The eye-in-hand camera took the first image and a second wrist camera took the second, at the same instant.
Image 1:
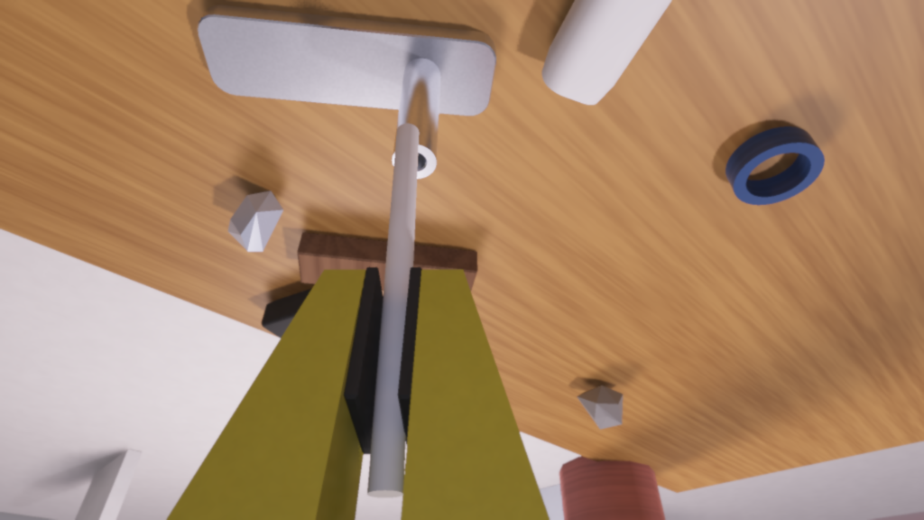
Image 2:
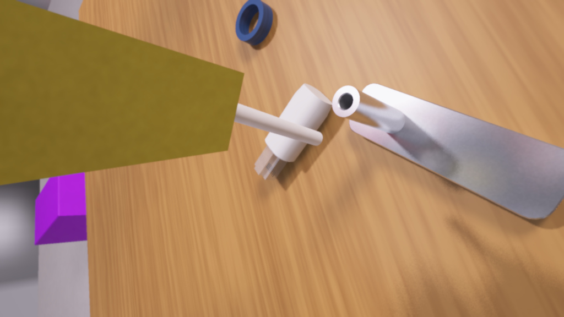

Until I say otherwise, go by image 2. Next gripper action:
Swing the held part's tail end 3° toward the bottom of the picture, pivoting on its leading end. Shift the held part 12.7 mm toward the top of the picture. Then push it straight in.
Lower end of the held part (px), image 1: (407, 132)
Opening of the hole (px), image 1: (414, 162)
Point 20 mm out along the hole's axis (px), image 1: (408, 232)
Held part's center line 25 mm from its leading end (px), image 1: (401, 239)
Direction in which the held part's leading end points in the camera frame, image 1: [-0.02, -0.81, 0.59]
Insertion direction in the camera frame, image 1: [0.00, -0.78, 0.63]
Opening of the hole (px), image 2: (345, 101)
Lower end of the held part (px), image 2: (316, 138)
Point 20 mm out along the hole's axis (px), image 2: (302, 83)
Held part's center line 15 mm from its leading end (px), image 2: (281, 127)
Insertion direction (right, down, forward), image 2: [0.68, 0.09, 0.73]
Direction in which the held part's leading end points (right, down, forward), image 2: [0.68, 0.15, 0.72]
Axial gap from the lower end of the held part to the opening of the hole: 6.9 mm
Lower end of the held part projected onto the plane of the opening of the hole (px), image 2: (330, 141)
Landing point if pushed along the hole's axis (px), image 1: (410, 110)
